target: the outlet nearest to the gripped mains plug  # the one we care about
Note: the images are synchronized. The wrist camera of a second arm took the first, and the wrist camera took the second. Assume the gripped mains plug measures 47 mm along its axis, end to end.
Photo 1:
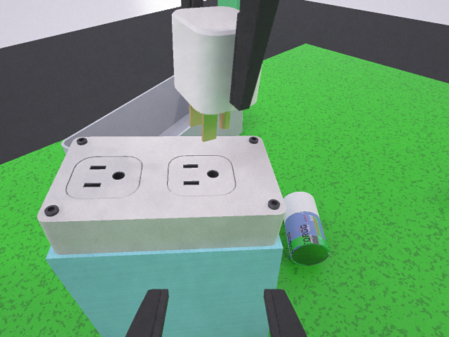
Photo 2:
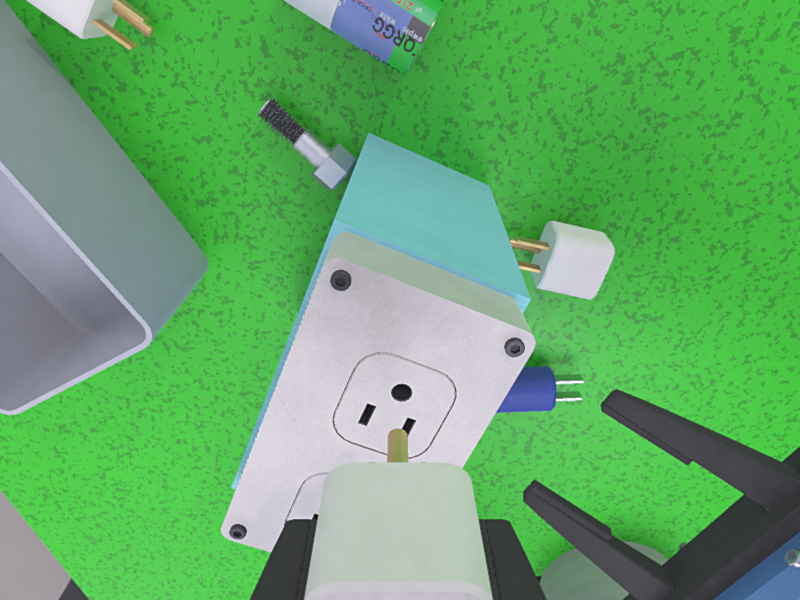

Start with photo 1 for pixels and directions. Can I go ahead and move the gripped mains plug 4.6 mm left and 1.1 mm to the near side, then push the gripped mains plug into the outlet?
Not yet. Turn the gripped mains plug 23 deg clockwise, as seen from its rear end. Then make that move, and guide it straight in.
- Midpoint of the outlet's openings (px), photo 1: [201, 174]
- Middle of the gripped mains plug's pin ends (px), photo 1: [212, 130]
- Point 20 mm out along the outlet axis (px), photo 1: [202, 141]
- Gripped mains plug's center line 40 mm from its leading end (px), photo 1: [217, 37]
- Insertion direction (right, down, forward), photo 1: [-0.05, 0.76, 0.64]
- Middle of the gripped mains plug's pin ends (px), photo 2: [397, 454]
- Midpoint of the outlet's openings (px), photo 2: [393, 408]
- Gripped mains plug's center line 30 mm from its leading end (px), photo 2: [398, 558]
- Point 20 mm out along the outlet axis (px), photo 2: [393, 454]
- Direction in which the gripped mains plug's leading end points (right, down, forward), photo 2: [0.00, -0.42, 0.91]
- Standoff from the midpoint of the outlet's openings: 25.6 mm
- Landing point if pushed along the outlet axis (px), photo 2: [397, 395]
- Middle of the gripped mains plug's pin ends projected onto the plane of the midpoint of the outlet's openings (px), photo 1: [210, 173]
